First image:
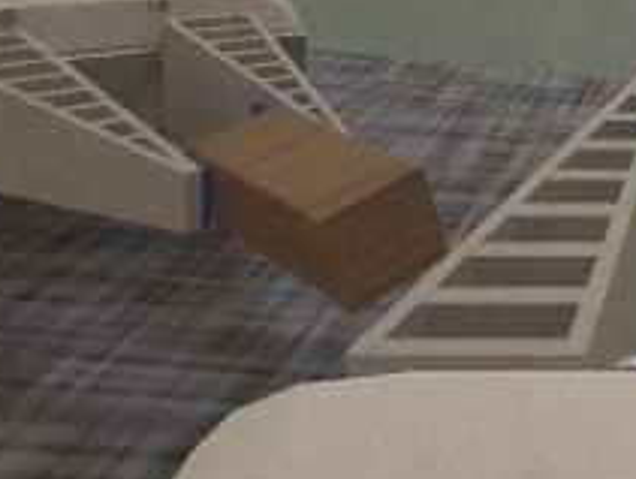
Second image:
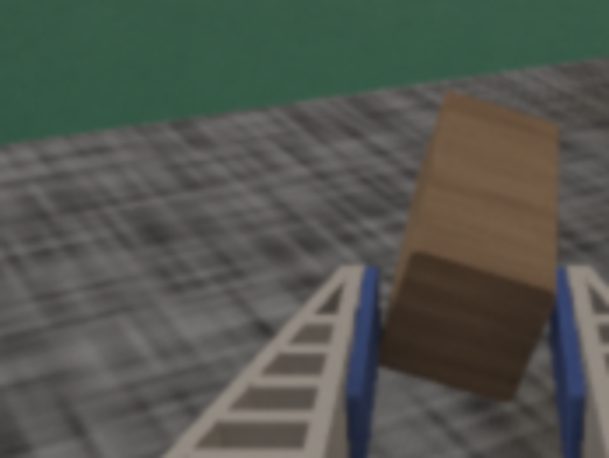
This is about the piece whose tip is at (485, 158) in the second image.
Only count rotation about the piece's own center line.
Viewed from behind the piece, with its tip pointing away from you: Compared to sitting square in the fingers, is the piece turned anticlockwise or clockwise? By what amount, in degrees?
17° clockwise
